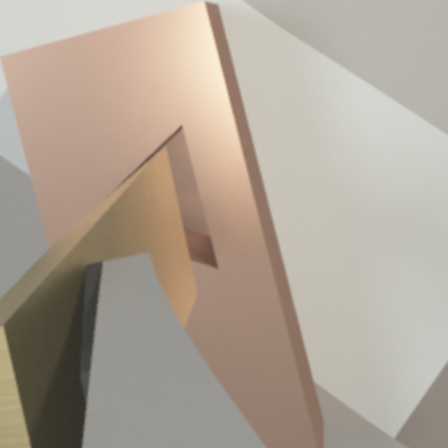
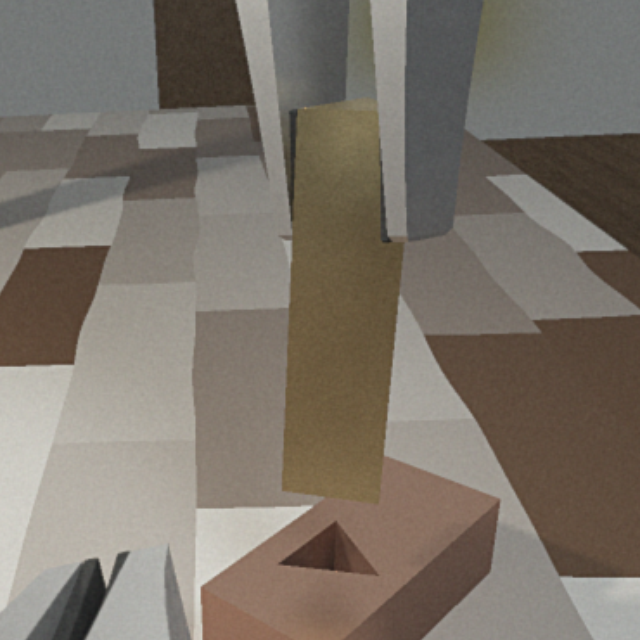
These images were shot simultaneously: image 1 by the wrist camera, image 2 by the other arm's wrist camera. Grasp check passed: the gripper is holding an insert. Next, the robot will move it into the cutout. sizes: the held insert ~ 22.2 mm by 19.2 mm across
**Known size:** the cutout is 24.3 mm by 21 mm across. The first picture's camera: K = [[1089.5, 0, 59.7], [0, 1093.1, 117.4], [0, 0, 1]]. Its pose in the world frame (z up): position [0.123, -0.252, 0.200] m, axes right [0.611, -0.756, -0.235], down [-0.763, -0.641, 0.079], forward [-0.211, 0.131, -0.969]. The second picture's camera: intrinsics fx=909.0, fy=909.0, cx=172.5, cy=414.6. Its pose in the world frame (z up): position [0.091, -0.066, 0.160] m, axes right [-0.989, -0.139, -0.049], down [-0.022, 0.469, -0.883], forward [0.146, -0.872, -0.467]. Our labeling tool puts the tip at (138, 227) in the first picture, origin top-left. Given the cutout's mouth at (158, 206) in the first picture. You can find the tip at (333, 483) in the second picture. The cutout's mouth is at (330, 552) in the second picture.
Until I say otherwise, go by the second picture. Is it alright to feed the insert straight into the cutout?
No. Turn the insert 3° counterclockwise, as seen from its tail end. Then guide it straight in.
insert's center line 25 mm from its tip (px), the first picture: (107, 271)
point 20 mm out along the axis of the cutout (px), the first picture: (138, 227)
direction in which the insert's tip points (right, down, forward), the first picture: [0.23, -0.12, 0.97]
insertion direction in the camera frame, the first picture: [0.23, -0.08, 0.97]
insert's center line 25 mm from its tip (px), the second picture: (340, 386)
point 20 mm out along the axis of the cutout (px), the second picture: (333, 483)
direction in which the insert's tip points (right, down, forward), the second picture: [0.02, 0.90, 0.44]
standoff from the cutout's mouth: 19.9 mm
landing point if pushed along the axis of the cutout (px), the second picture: (330, 552)
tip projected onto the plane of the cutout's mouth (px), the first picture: (158, 206)
